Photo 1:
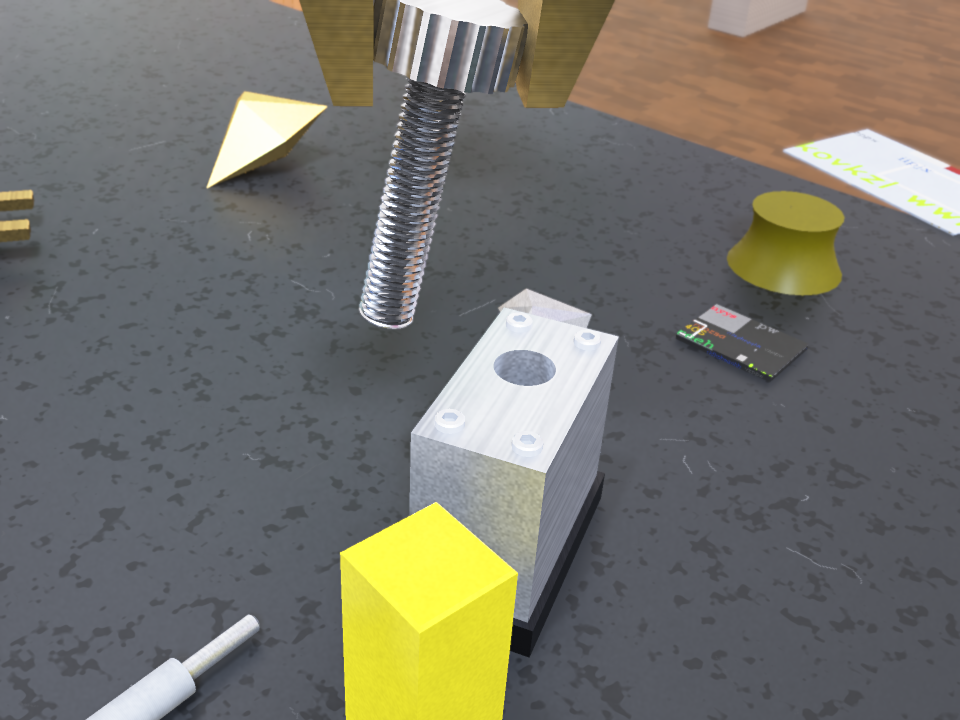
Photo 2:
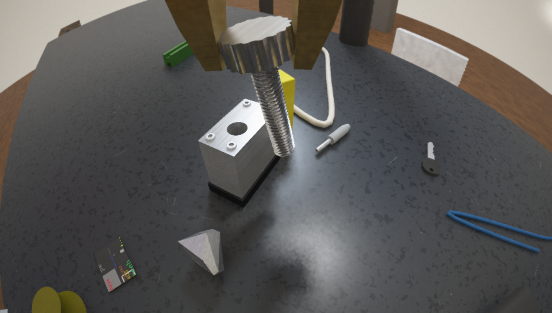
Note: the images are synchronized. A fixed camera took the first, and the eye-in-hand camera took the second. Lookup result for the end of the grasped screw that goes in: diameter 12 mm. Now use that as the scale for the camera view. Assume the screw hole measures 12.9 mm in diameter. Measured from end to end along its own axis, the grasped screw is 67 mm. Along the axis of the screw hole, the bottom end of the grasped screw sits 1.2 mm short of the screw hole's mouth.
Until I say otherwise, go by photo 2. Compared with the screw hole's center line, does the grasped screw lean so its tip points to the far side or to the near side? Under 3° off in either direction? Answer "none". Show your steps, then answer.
If it were straight, the grasped screw would be seen about 46° from end-on
It's seen about 44° from end-on
Its top leans 46 - 44 = 2° to the near side, so its tip points to the far side
Answer: none
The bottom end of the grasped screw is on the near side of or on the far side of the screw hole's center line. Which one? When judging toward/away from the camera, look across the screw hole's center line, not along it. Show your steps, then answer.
Photo 2: tip at (284, 148), screw hole at (237, 128)
Photo 1: tip at (385, 316), screw hole at (524, 367)
Let g be the gap along the axis, d the offset away from photo 2's camera, and s the offset to the right in photo 2
s ≈ 25.8 mm
In photo 2 it looks -14.2 mm out along the axis: 0.78 g + 0.63 d - 0.07 s = -14.2
In photo 1 it looks 8.1 mm out along the axis: 0.82 g - 0.54 d - 0.17 s = 8.1
Solving: g = 1.3 mm, d = -21.2 mm
Answer: near side
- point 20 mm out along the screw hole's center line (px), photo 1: (532, 283)
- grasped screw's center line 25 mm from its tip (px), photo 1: (408, 210)
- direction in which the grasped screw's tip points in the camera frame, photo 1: [-0.23, 0.83, 0.50]
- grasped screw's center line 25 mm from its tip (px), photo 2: (275, 113)
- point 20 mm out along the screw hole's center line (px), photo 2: (233, 100)
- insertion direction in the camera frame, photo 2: [0.00, 0.69, 0.72]
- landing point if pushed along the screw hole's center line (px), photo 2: (284, 150)
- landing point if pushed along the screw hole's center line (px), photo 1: (385, 320)
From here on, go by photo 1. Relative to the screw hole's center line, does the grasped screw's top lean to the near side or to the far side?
far side
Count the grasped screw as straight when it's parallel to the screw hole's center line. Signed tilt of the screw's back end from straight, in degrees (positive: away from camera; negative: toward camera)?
+4°
